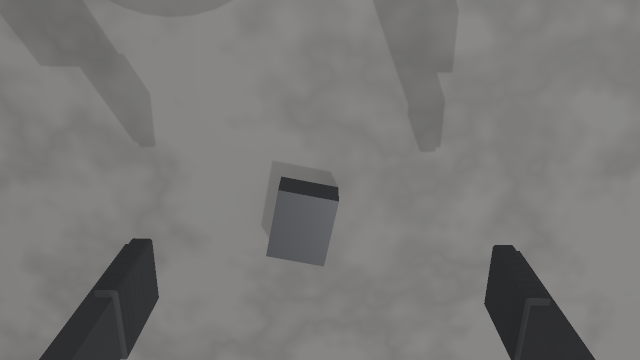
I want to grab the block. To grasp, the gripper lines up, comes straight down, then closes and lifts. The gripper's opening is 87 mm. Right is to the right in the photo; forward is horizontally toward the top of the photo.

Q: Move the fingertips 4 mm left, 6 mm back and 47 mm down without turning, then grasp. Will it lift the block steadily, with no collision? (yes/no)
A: yes
